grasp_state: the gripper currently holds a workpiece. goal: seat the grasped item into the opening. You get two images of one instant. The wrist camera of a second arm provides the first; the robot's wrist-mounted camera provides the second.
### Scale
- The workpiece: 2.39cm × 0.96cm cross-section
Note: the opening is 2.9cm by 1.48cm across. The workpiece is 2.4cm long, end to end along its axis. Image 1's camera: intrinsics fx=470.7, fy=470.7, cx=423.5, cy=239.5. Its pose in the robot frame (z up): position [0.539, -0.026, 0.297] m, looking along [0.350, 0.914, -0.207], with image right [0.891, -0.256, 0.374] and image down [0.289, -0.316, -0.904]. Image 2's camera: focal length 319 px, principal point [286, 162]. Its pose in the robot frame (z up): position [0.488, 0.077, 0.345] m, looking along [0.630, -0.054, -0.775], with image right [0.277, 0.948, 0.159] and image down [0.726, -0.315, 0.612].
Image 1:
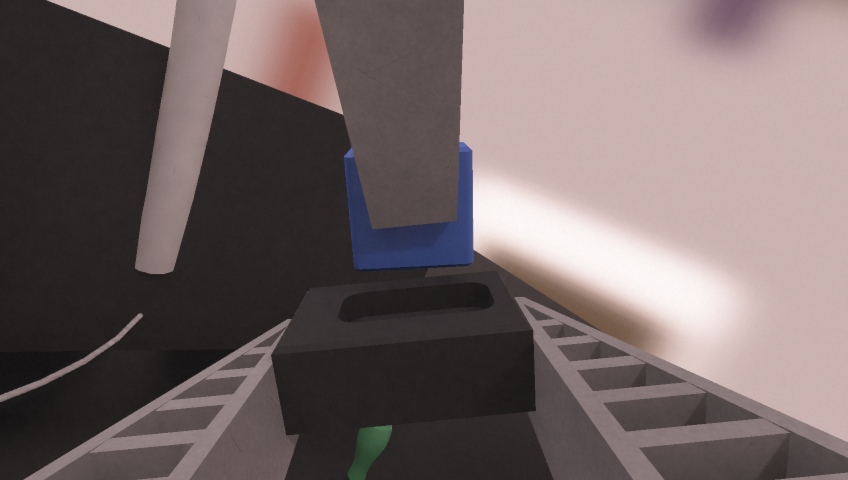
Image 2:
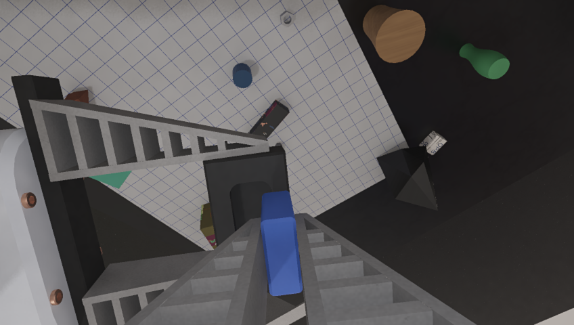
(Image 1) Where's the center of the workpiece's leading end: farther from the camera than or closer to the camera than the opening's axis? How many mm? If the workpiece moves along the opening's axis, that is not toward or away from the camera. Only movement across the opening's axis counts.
Farther, 8.7 mm

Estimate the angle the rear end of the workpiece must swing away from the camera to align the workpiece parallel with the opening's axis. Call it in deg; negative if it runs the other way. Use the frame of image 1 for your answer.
+3

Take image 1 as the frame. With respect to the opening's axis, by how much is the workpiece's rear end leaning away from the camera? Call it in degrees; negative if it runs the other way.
-3

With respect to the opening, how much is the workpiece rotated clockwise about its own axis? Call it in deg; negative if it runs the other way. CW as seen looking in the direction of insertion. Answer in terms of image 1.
0
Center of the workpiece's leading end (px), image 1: [414, 262]
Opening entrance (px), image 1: [416, 300]
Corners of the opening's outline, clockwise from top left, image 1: [345, 294], [485, 280], [498, 308], [334, 324]
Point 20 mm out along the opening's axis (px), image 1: [405, 198]
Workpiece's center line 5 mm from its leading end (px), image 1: [412, 238]
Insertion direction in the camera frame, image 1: [0.09, 0.96, 0.26]
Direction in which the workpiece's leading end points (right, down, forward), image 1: [0.04, 0.95, 0.31]
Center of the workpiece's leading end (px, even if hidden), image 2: [279, 223]
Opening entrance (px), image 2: [254, 220]
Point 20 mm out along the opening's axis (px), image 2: [254, 245]
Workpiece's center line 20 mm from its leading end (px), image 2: [281, 252]
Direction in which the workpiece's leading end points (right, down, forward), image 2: [-0.06, -0.24, 0.97]
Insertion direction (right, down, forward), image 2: [-0.11, -0.19, 0.98]
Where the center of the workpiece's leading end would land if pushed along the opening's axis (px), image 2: [278, 218]
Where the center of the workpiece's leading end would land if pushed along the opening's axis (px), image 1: [416, 285]
